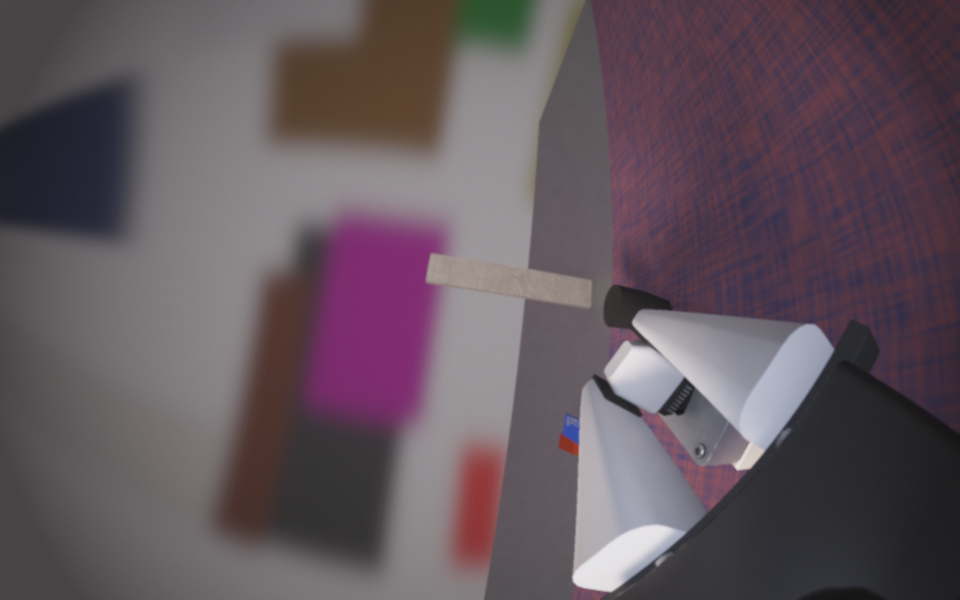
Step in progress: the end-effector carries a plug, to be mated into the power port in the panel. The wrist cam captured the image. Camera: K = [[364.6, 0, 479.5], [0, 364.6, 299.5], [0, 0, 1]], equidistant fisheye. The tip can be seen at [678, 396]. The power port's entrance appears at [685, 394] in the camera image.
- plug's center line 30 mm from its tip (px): [626, 364]
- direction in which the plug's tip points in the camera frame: [0.86, 0.50, 0.14]
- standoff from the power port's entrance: 4 mm
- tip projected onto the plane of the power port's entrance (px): [685, 397]
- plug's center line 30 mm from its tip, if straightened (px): [613, 392]
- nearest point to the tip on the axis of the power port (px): [678, 394]
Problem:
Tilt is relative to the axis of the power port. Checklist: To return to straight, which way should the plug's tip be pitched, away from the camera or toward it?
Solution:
The tip should be pitched 9° toward the camera.
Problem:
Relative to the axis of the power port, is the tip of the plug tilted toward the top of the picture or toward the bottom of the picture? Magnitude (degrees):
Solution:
down, 20°
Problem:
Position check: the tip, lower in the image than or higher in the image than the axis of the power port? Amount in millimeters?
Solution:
lower, 1 mm
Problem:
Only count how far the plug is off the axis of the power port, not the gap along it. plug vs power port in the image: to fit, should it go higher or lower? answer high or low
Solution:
high
